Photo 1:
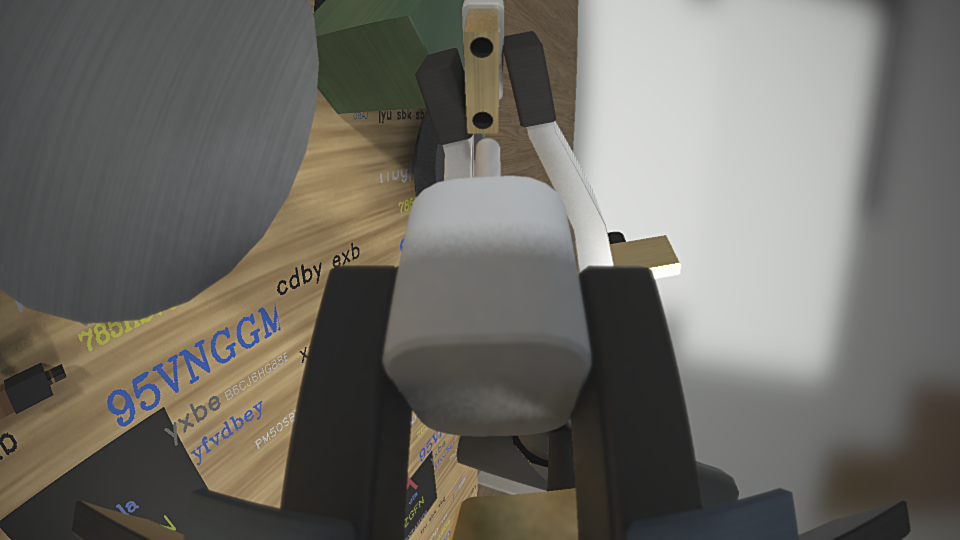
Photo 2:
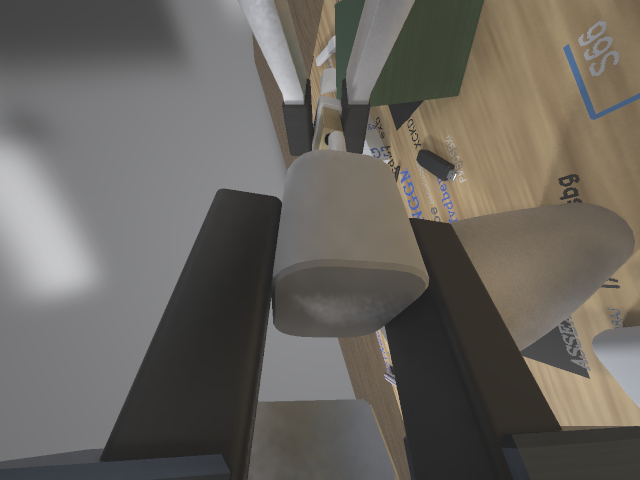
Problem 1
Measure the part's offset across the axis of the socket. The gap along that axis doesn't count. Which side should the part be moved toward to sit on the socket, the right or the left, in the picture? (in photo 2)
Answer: left
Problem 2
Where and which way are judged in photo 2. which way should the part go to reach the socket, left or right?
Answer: left
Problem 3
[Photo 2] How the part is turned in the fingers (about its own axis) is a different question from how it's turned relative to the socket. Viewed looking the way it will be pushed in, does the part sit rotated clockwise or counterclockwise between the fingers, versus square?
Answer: counterclockwise
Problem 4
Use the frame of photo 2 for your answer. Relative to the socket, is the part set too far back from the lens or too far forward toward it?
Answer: Too far forward toward the lens, 11.4 mm.
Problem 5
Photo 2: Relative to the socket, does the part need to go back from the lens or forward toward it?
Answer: Back from the lens, 11.4 mm.
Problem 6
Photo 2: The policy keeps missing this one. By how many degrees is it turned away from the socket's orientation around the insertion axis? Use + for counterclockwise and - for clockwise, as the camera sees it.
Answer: 4°
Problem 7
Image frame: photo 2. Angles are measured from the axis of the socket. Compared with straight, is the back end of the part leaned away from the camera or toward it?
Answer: Away from the camera
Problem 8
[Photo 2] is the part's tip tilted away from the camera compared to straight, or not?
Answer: no
